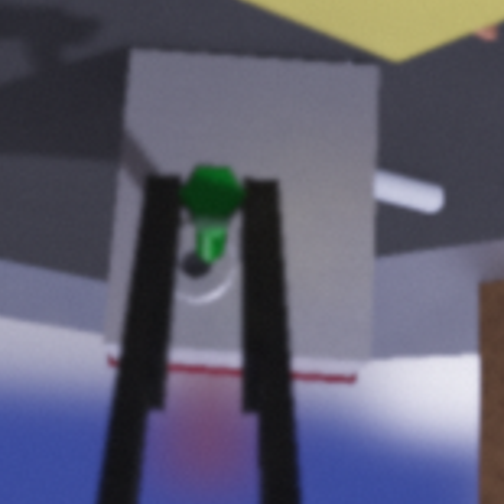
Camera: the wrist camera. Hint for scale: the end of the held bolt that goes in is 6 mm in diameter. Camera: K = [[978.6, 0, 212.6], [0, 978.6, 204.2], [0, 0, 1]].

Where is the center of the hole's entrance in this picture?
(195, 262)

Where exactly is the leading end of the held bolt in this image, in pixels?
(211, 247)

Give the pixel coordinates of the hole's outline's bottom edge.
(195, 279)

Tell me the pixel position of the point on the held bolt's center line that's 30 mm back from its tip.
(211, 197)

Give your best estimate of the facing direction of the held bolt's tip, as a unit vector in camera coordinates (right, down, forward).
[0.00, 0.31, 0.95]

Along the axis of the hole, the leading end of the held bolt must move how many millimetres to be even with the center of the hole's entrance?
Can't tell exactly when looking along the axis: probably 5 to 26 mm. A side view would settle it.

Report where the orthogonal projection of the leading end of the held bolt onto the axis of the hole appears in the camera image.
(195, 252)

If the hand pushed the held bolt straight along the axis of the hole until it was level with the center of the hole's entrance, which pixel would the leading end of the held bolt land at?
(210, 257)

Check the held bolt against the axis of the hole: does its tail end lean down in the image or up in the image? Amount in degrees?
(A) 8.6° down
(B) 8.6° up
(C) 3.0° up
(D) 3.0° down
C

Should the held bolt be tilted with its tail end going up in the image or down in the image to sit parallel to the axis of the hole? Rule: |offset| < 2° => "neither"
down

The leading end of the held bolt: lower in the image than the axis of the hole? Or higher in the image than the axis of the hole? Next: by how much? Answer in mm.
higher, 0.9 mm

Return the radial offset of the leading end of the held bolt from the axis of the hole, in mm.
3.1 mm
